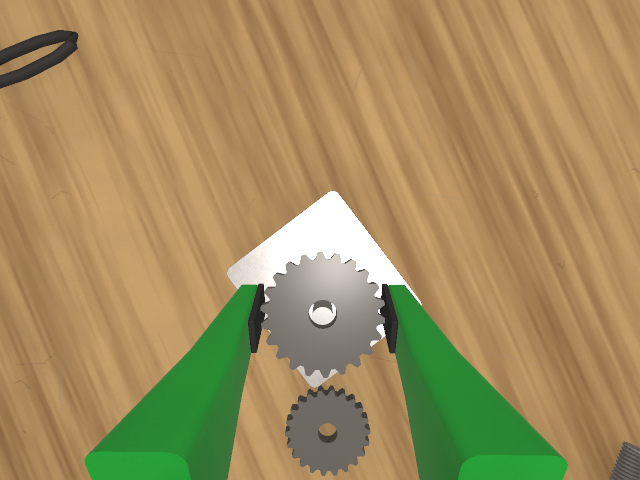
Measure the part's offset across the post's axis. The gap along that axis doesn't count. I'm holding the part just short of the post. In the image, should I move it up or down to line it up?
down

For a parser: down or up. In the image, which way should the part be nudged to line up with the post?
down
